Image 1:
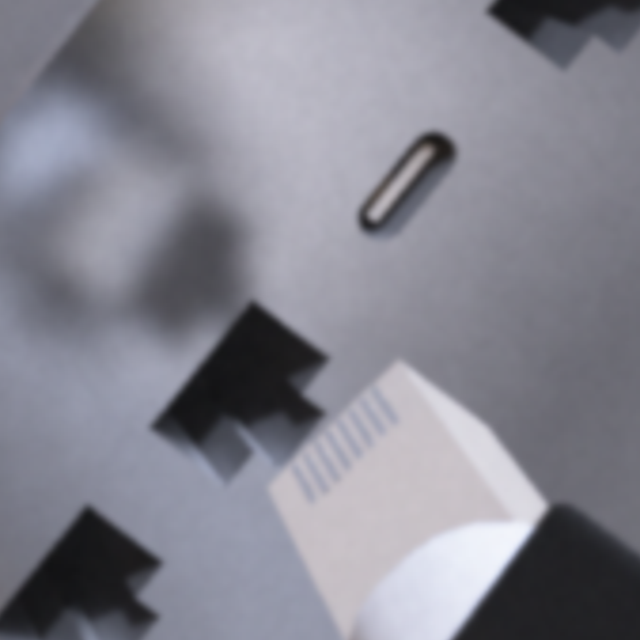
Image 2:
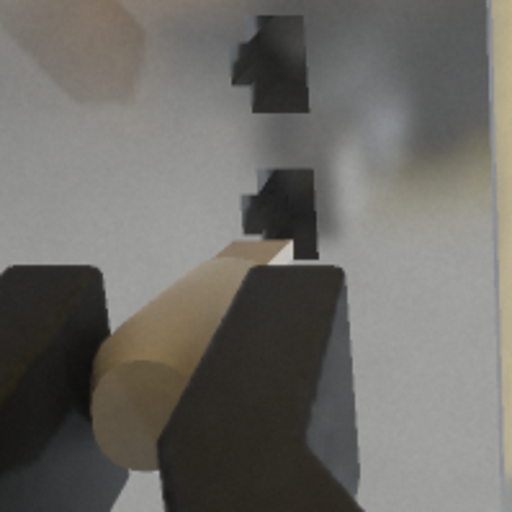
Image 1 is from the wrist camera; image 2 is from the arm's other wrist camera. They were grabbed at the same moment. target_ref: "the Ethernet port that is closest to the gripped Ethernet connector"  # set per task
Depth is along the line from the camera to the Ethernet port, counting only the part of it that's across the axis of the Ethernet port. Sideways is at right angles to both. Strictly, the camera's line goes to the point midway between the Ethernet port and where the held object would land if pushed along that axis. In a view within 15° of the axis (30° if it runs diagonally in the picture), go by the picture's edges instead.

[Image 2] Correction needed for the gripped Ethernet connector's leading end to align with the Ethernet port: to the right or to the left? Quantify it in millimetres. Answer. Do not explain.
2.3 mm left

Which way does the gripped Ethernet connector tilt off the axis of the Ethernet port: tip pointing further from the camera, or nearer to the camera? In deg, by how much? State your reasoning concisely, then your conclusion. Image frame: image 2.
Tip at (265, 289)
30 mm back along its center line: (192, 366)
If it were straight, that would be at (192, 414)
The difference has a component of 40.1 px nearer to the camera
At about 9.48 px/mm, that's 40.1 / 9.48 = 4.2 mm
Its rear end leans asin(4.2 / 30) = 8° that way, so its tip points further from the camera
Final answer: 8 degrees further

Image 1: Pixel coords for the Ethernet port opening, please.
(239, 393)

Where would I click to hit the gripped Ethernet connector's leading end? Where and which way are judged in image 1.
(373, 454)

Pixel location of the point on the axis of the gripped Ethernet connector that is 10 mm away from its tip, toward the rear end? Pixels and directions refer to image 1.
(446, 571)

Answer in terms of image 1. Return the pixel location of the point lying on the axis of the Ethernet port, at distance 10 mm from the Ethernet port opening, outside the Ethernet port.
(306, 469)

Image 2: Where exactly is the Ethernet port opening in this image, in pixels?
(287, 214)

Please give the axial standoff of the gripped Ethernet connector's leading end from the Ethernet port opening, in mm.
14.1

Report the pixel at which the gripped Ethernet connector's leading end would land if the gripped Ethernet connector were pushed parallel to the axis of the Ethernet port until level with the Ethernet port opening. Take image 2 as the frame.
(292, 243)

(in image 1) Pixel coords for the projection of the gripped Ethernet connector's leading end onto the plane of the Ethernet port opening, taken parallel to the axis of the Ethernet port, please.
(269, 348)
